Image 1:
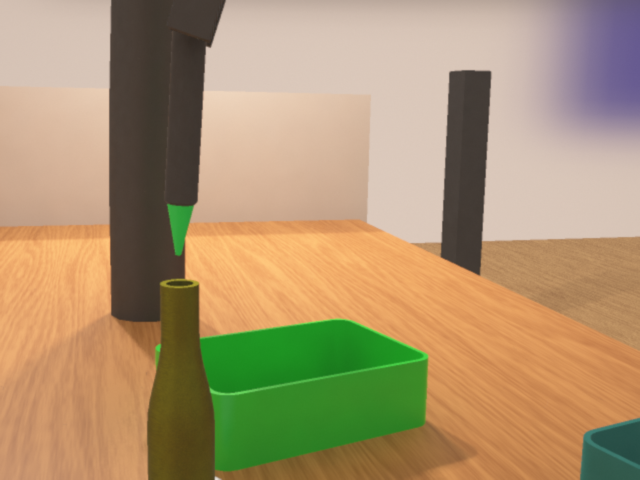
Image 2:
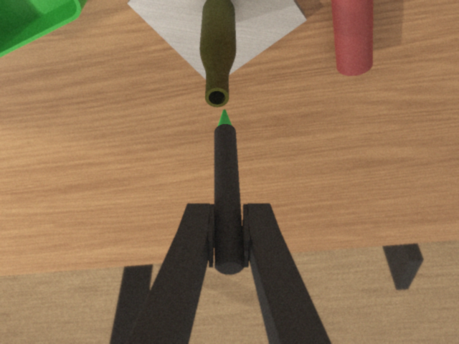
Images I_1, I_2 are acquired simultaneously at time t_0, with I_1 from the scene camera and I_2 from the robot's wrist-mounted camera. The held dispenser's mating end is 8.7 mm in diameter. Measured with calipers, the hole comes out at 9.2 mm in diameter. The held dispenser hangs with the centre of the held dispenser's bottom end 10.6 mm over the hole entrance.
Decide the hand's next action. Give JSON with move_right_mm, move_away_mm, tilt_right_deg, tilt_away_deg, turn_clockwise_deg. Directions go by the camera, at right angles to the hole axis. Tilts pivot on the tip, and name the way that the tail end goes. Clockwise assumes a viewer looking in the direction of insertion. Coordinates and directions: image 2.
{"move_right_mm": -4.0, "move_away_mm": -0.1, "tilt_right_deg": -1, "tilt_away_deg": 3, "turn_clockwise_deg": 0}
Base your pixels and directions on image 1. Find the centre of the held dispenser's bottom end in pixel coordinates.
(178, 254)
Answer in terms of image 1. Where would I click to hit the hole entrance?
(179, 283)
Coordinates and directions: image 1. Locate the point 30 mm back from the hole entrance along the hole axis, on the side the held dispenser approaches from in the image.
(179, 194)
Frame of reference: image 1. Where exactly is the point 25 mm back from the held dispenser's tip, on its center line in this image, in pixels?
(182, 179)
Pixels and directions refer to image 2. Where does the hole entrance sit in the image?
(217, 97)
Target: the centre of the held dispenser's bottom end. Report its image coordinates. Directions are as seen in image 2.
(224, 110)
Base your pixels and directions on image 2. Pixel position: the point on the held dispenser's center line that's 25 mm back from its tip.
(225, 142)
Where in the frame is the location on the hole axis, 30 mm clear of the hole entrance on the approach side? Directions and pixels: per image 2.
(216, 136)
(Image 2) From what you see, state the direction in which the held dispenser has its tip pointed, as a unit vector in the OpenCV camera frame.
[-0.03, -0.72, 0.70]
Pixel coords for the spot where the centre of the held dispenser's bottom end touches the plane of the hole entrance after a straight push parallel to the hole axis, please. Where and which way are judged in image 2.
(224, 98)
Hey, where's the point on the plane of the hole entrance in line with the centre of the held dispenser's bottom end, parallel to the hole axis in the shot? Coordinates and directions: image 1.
(178, 286)
